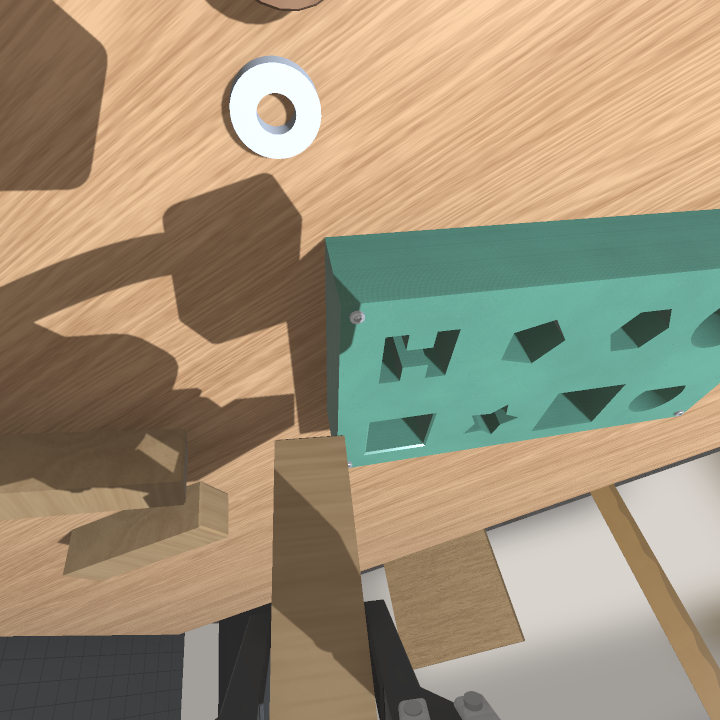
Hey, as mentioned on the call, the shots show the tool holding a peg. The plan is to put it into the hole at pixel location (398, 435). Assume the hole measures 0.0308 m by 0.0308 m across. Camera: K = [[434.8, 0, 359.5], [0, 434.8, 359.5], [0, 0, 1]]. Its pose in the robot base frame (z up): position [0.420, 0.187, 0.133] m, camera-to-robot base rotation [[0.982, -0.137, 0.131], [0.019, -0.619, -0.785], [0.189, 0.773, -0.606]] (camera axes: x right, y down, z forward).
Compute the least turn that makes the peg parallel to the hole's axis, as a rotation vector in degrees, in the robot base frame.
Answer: [6, 4, 0]
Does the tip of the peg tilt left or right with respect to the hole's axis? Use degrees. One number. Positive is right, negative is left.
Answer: 3
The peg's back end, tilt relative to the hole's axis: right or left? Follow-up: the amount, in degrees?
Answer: 3° left
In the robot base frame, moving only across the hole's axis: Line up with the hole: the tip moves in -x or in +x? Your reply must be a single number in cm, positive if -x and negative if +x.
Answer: -4.34
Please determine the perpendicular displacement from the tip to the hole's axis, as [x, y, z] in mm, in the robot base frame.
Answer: [43.4, -3.1, 0.0]
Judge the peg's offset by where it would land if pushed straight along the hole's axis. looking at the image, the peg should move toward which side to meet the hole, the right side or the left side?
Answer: the right side
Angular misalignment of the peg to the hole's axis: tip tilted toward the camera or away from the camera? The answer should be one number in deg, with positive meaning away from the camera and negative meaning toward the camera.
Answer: 7
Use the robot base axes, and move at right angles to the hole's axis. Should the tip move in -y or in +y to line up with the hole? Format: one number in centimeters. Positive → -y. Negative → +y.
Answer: 0.31
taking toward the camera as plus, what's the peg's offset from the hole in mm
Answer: +7.7 mm
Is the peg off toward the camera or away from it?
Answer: toward
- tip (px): [310, 454]
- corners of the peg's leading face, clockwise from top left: [277, 439], [341, 435], [340, 468], [282, 473]
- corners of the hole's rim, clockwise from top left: [370, 423], [434, 414], [423, 445], [365, 454]
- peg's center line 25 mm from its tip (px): [313, 505]
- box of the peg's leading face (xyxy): [277, 435, 341, 473]
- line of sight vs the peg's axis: 57°
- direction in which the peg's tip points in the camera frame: [-0.12, -0.71, 0.69]
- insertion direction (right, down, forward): [-0.19, -0.77, 0.61]
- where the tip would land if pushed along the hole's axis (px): [309, 446]
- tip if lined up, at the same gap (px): [400, 442]
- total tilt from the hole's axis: 7°
